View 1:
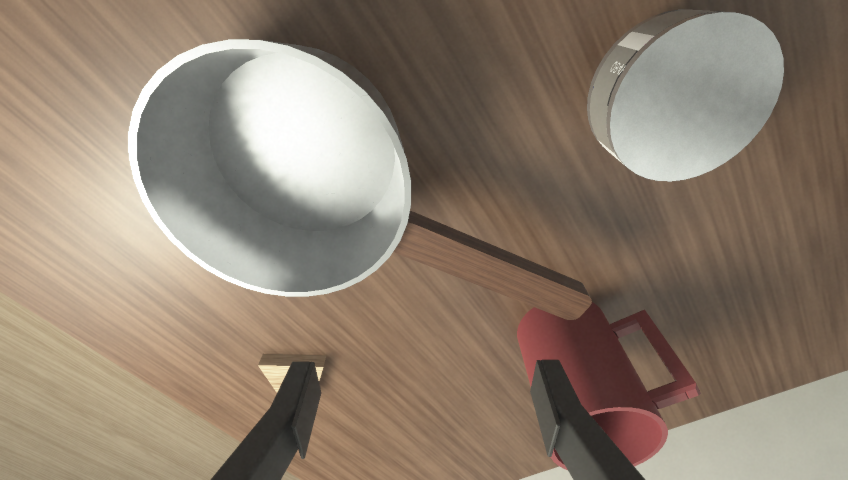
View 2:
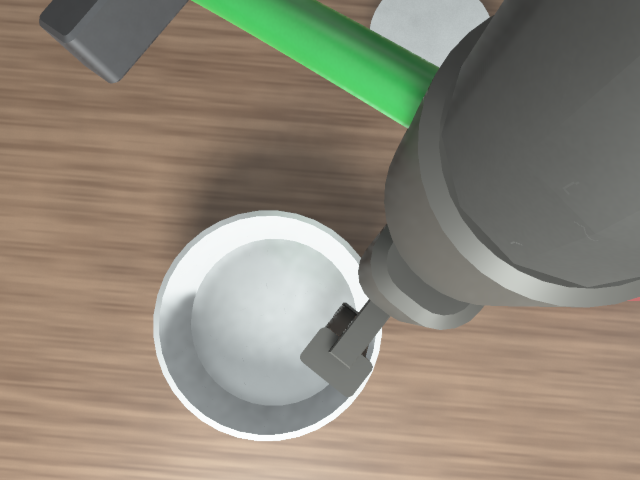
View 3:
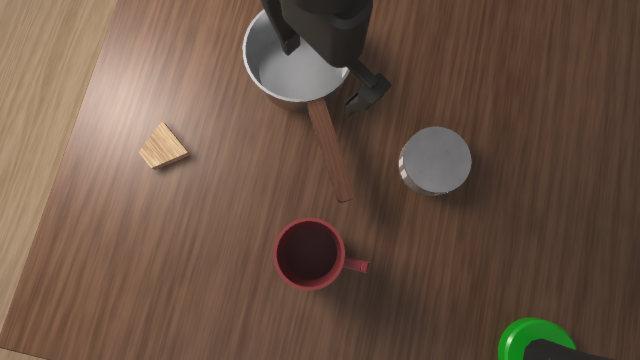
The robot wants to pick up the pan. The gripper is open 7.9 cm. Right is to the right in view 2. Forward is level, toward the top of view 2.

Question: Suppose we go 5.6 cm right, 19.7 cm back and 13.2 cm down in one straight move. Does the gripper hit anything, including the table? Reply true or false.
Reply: false
